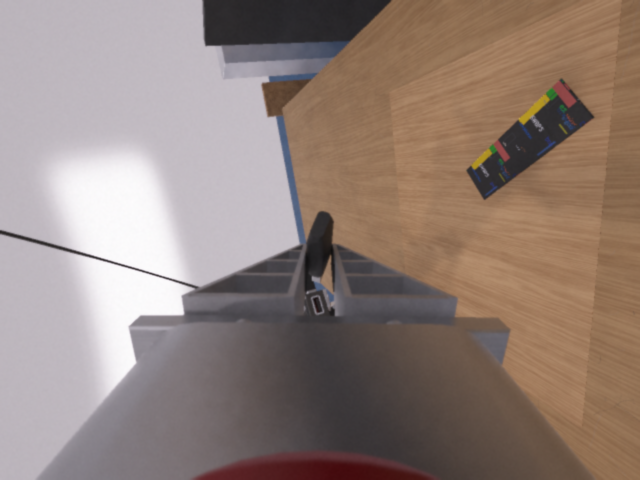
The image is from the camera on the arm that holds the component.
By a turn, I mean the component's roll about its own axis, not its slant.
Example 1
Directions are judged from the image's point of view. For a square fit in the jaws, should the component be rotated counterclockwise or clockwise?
Counterclockwise
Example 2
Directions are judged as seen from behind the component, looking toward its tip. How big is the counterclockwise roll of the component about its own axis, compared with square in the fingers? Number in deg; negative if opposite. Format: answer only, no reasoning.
-19
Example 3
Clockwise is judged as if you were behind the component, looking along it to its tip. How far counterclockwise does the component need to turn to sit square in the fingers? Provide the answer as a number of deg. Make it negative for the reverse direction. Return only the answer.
19
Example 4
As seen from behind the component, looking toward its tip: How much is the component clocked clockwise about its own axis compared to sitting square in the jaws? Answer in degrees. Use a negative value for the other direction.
19
